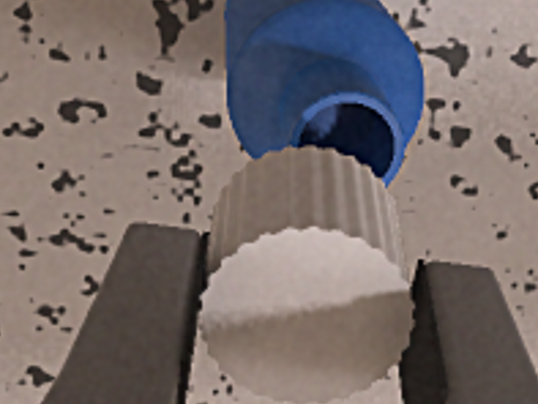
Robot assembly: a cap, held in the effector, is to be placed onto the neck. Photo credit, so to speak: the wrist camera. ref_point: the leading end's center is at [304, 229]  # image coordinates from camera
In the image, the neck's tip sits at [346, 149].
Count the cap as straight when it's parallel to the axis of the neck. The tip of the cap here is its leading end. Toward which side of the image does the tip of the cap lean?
Right

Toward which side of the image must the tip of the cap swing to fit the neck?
Left

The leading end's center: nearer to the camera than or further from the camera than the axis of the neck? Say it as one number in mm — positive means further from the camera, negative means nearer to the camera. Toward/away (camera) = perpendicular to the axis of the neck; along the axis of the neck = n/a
+4.1

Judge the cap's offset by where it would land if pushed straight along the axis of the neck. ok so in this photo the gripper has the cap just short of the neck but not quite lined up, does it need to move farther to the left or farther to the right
farther to the right

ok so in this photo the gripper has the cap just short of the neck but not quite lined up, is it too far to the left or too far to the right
too far to the left

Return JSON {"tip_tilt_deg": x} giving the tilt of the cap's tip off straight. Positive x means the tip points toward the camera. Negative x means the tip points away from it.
{"tip_tilt_deg": 6.5}

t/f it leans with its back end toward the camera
false
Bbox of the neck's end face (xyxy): [287, 91, 405, 204]
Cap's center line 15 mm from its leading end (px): [306, 300]
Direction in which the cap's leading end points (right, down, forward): [-0.01, -0.44, 0.90]
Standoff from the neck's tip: 12.5 mm
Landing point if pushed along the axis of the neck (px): [297, 192]
